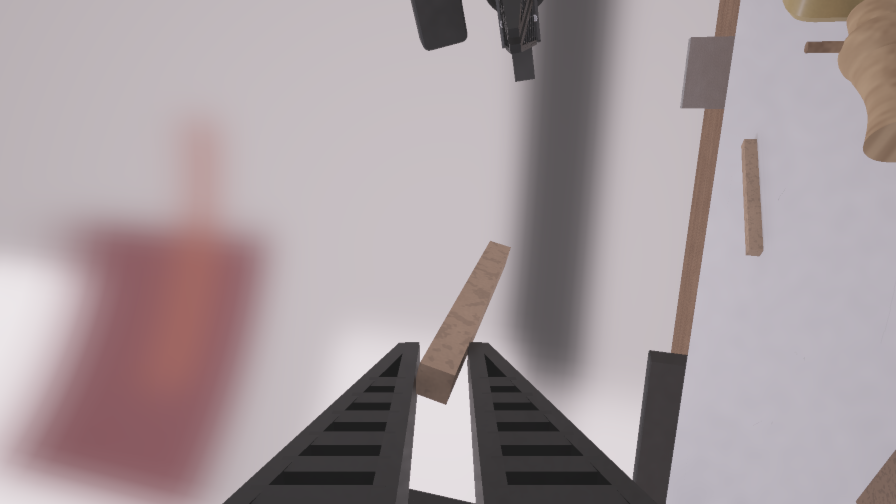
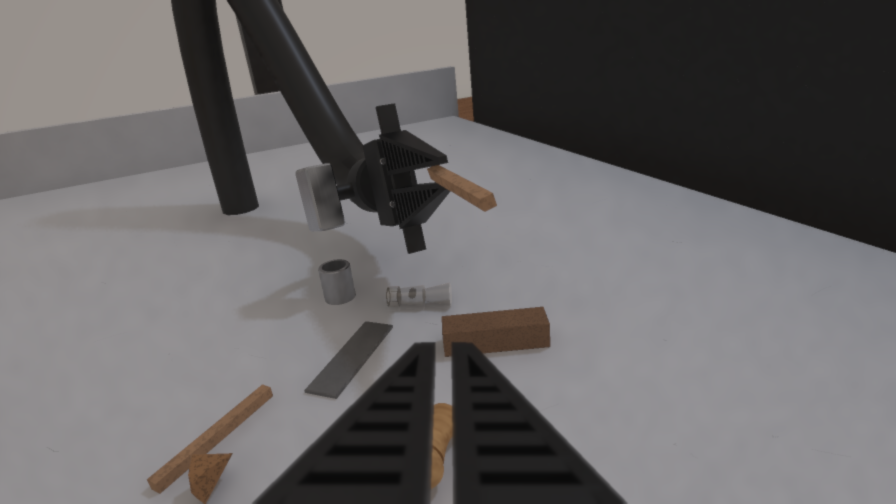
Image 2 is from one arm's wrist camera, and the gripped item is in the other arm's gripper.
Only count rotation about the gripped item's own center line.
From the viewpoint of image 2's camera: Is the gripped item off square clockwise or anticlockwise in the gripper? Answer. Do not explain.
anticlockwise

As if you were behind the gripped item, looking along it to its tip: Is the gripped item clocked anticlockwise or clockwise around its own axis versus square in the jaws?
clockwise

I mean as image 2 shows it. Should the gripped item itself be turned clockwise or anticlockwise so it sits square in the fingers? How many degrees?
clockwise, 14 deg

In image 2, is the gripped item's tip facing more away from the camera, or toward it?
toward
